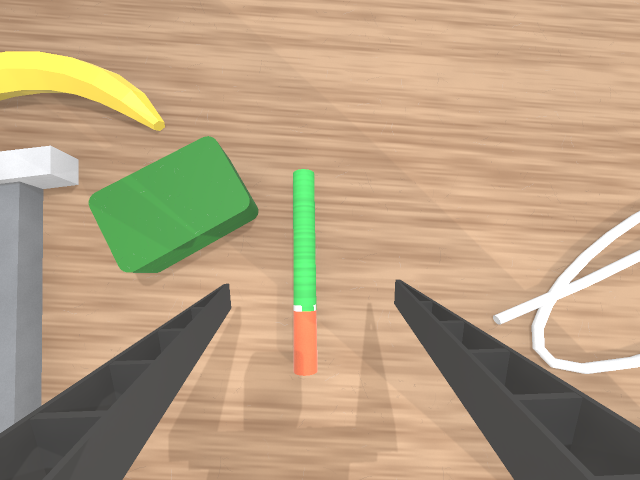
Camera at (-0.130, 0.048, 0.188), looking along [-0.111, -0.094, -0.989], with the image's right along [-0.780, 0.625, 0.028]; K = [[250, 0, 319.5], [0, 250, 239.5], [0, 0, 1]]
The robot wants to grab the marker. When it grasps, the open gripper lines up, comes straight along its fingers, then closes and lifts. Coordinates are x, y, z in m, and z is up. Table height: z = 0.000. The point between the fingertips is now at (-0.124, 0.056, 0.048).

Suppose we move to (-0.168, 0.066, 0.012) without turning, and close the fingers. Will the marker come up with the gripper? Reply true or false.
false

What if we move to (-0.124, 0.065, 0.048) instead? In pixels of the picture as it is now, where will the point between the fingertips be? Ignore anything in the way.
(324, 307)

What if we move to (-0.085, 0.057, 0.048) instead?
(256, 342)

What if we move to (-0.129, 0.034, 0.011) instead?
(300, 261)

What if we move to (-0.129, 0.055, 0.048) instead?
(320, 287)
